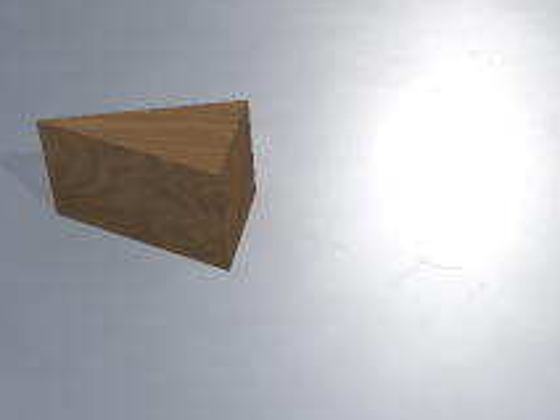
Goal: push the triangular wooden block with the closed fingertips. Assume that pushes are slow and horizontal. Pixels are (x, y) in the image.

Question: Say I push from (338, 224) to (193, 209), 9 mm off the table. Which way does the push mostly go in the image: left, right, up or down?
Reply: left

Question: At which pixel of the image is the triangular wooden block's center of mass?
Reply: (174, 179)

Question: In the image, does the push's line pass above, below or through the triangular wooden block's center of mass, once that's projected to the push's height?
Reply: Through it

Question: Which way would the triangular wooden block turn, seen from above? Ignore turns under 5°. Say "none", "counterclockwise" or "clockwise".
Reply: none
